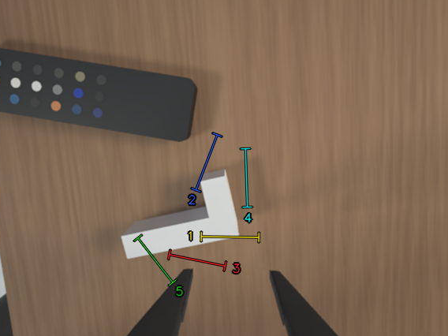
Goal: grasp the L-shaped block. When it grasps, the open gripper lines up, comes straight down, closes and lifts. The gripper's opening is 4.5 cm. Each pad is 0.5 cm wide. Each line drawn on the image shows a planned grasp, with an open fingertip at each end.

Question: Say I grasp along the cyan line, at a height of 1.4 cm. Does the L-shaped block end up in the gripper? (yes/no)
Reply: no
